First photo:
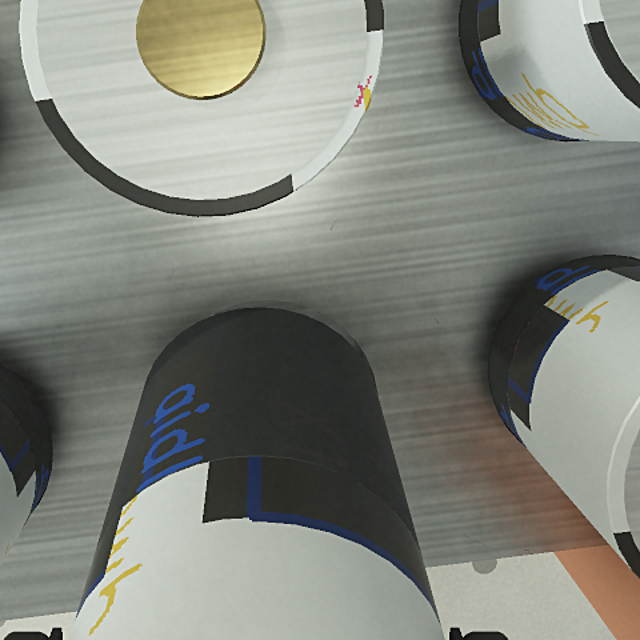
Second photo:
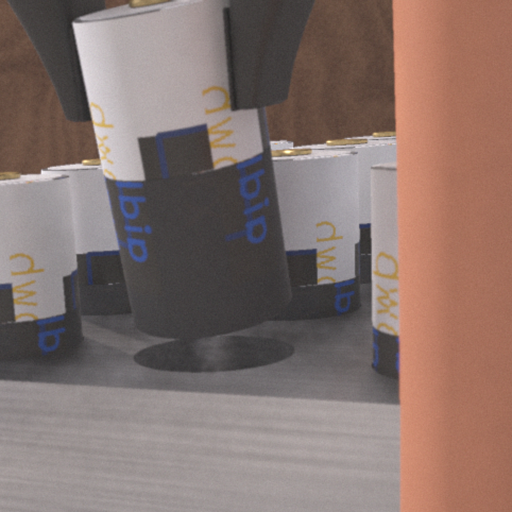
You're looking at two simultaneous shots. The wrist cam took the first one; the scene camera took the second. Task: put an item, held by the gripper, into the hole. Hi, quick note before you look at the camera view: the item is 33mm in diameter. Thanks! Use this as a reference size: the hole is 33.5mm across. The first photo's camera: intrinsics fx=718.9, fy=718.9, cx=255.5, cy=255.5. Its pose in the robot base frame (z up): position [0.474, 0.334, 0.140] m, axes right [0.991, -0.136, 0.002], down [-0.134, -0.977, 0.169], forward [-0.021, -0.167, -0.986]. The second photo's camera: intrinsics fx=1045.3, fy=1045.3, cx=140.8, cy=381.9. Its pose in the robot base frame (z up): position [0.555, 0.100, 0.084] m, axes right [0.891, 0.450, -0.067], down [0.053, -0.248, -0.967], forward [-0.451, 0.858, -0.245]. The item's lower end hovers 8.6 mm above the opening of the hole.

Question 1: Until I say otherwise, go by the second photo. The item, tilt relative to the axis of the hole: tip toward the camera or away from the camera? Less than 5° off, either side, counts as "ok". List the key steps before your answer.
If it were straight, the item would be seen about 80° from end-on
It's seen about 70° from end-on
Its tail end leans 80 - 70 = 10° toward the camera, so its tip points away from the camera
Answer: away
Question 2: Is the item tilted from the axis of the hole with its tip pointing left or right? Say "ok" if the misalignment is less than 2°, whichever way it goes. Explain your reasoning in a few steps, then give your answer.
Tip at [212, 309]
50 mm back along its center line: [170, 63]
If it were straight, that would be at [199, 57]
The difference has a component of 29.1 px left
At about 5.21 px/mm, that's 29.1 / 5.21 = 5.6 mm
Its tail end leans asin(5.6 / 50) = 6° that way, so its tip points right
Answer: right
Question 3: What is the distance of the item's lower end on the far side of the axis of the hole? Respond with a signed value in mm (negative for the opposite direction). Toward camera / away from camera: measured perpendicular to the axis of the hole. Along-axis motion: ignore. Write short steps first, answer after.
The second photo: tip at [212, 309], hole at [213, 352]
The first photo: tip at [259, 413], hole at [268, 407]
Let g be the gap along the axis, d the offset away from the second photo's camera, and s the offset to the right in the second photo
s ≈ 0.2 mm
In the second photo it looks 9.1 mm out along the axis: 0.98 g + 0.22 d = 9.1
In the first photo it looks 0.8 mm out along the axis: 0.37 g - 0.82 d - 0.44 s = 0.8
Solving: g = 8.7 mm, d = 2.8 mm
Answer: +2.8
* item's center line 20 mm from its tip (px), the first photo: [258, 511]
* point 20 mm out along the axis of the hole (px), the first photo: [271, 467]
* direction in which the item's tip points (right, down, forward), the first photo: [0.01, -0.36, 0.93]
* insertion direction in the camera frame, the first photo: [0.00, -0.17, 0.99]
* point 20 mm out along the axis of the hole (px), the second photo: [208, 256]
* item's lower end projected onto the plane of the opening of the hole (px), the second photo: [214, 349]
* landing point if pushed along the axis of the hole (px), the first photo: [259, 391]
